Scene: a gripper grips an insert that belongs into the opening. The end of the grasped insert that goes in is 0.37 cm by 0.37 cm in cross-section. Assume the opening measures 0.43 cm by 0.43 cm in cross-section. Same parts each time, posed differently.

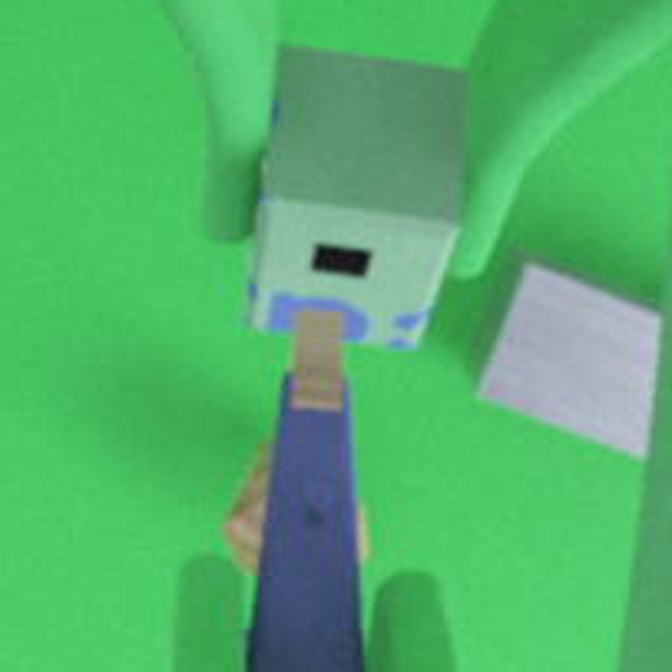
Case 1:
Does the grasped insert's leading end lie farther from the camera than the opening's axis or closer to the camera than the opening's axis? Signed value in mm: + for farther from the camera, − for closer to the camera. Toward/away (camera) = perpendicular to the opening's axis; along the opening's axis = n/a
0
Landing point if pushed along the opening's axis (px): (322, 261)
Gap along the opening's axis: 5 mm

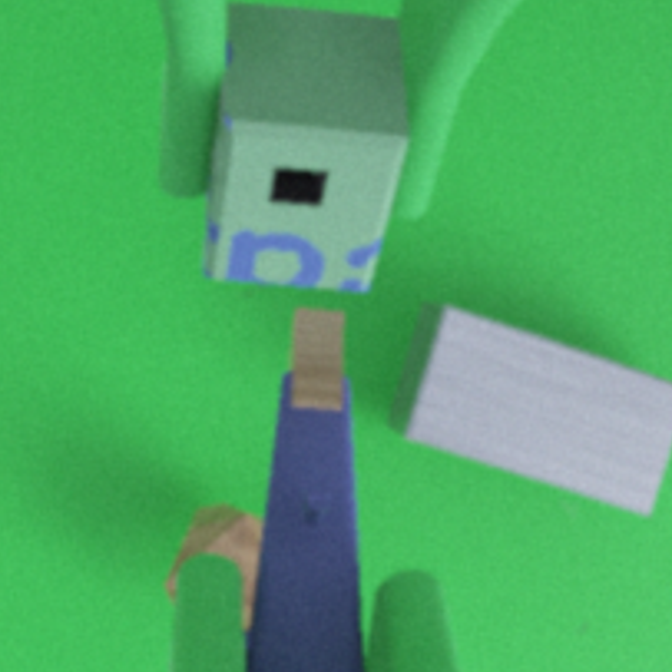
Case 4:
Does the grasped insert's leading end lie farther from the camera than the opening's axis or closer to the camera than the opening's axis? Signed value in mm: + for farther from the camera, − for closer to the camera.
-3
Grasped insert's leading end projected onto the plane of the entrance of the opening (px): (312, 166)
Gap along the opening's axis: 17 mm

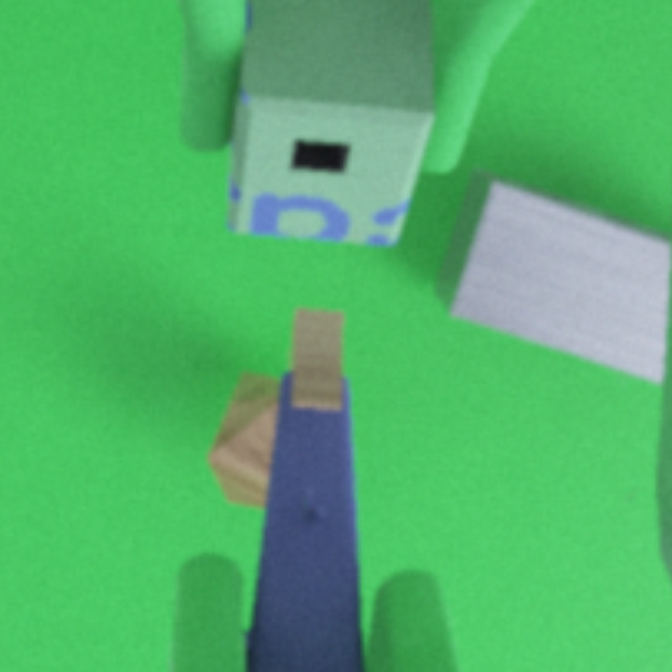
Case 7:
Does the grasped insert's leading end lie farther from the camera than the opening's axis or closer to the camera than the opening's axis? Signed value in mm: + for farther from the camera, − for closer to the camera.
0
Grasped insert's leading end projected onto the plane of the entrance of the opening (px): (320, 156)
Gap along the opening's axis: 15 mm

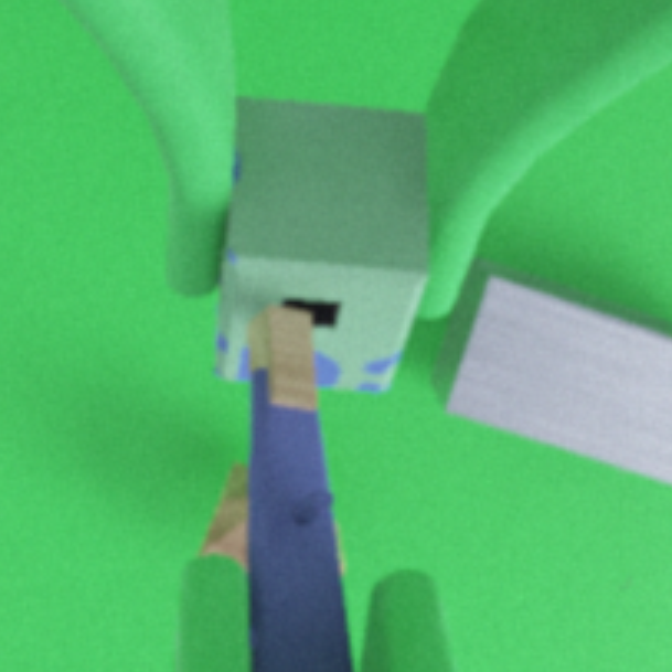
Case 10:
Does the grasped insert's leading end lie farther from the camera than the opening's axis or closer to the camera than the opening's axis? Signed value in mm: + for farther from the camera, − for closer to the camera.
-2
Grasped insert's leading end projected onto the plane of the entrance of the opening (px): (278, 301)
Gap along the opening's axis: 2 mm

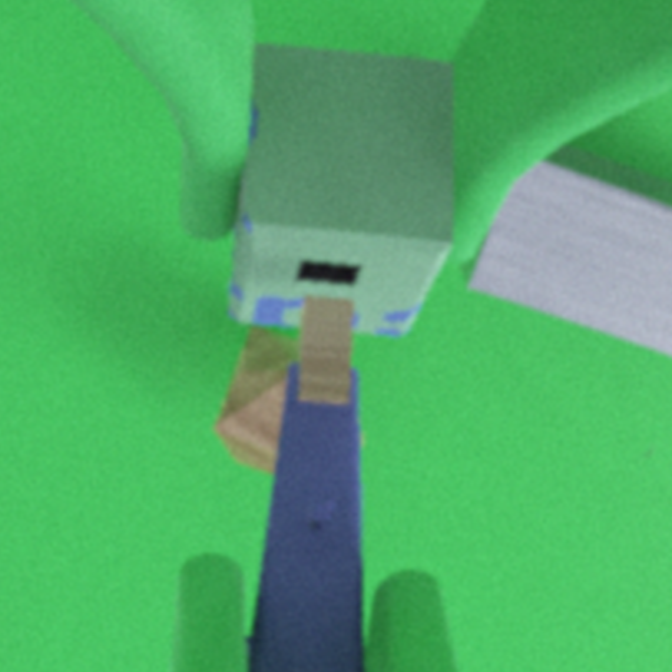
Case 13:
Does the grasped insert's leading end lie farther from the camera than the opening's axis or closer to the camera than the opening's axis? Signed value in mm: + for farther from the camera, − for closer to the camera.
0
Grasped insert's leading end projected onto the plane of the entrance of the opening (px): (328, 272)
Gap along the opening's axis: 3 mm

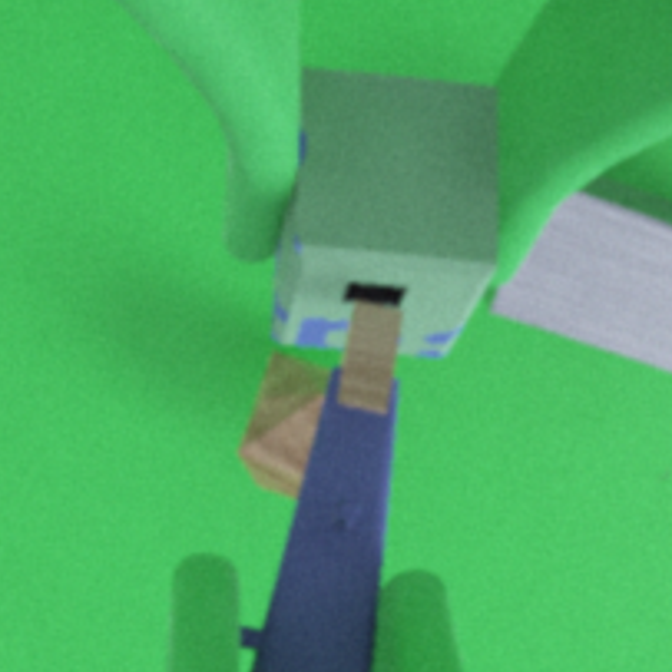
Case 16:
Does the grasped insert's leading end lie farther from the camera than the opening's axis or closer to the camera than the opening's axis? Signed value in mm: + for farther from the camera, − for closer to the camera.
-1
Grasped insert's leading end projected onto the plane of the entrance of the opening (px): (377, 290)
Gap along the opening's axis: 2 mm
